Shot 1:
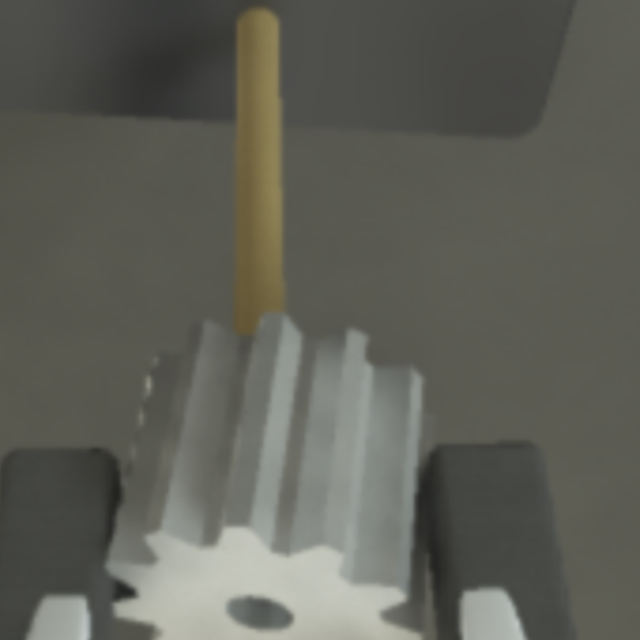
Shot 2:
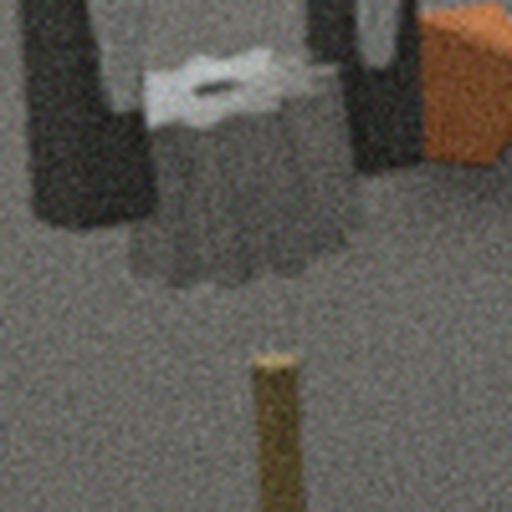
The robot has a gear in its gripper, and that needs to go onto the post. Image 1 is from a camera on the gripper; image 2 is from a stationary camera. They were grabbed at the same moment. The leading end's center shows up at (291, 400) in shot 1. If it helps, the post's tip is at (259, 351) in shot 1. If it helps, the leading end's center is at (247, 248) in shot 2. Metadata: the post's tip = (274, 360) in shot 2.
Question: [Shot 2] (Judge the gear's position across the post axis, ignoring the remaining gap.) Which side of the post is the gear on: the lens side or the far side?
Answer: the far side

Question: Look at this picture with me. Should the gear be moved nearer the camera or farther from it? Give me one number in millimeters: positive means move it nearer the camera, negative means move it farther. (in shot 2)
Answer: +8.3 mm
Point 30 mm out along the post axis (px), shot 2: (259, 84)
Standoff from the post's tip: 10.5 mm
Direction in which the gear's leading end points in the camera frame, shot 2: [0.14, 0.92, 0.38]
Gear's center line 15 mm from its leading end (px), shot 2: (222, 117)
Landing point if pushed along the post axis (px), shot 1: (288, 299)
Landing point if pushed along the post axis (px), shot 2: (252, 341)
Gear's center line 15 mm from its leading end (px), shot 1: (265, 570)

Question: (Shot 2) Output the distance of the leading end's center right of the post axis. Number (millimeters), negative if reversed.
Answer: -2.2

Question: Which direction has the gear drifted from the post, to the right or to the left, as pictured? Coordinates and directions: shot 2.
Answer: It has drifted to the left.

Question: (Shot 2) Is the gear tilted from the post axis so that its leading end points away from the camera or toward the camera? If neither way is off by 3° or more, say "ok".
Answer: Away

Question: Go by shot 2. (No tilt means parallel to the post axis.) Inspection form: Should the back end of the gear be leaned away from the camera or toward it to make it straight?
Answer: The back end should be leaned 6° away from the camera.
